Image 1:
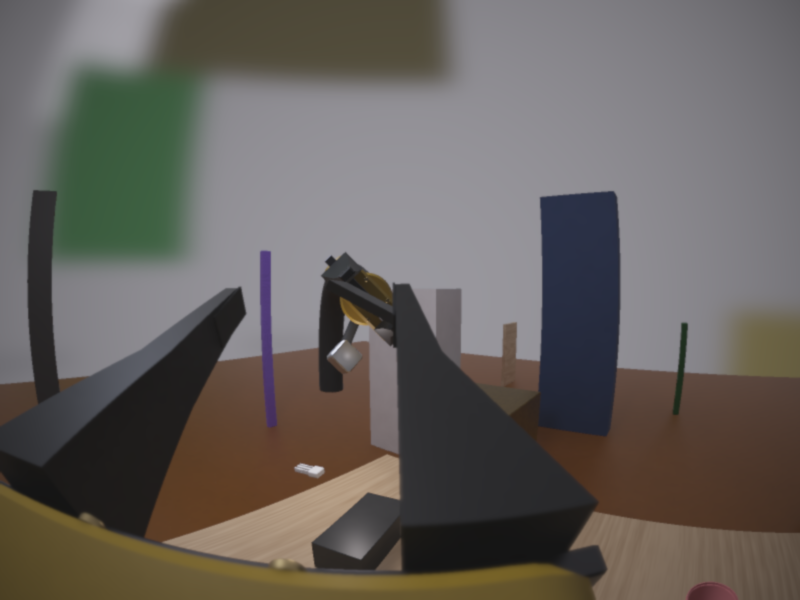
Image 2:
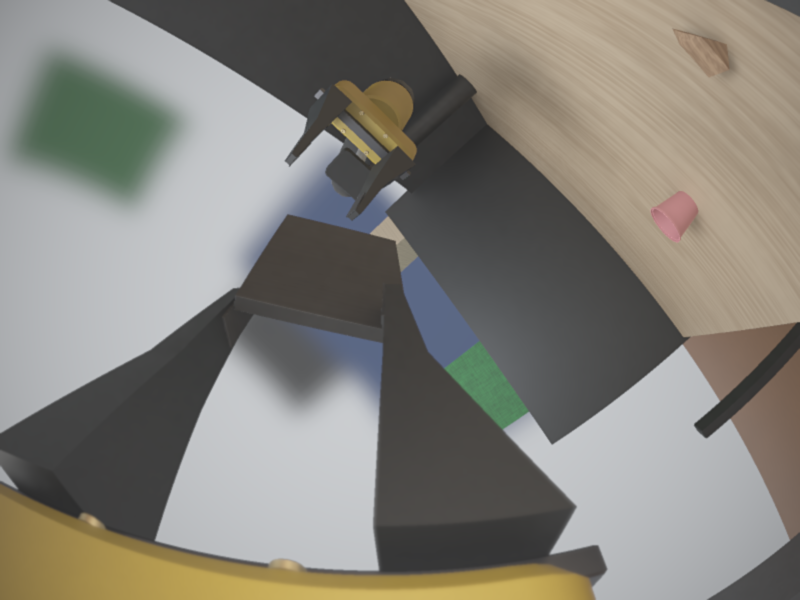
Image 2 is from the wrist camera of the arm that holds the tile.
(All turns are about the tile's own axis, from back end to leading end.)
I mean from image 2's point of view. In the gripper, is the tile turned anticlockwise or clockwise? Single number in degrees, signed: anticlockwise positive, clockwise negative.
-17.8
